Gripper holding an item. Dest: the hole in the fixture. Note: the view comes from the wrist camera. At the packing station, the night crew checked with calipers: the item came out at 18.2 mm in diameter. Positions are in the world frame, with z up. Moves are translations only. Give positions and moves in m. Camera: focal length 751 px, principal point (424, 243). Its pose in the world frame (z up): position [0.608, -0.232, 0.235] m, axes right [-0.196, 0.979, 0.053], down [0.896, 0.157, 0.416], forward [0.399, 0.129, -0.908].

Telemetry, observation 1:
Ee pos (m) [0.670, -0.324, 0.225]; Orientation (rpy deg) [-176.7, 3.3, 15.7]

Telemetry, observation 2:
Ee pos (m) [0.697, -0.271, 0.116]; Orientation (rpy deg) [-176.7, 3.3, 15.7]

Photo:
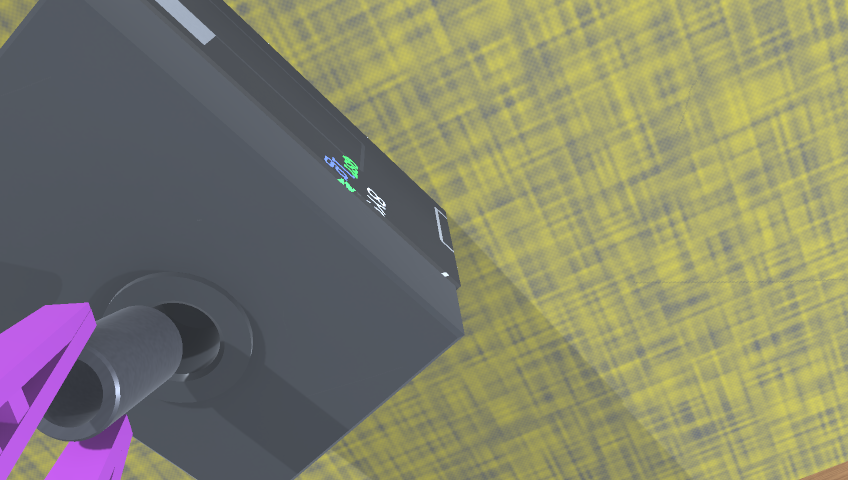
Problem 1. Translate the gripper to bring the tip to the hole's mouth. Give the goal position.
[0.702, -0.266, 0.105]

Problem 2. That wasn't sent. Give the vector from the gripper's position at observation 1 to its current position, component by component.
[0.027, 0.053, -0.109]
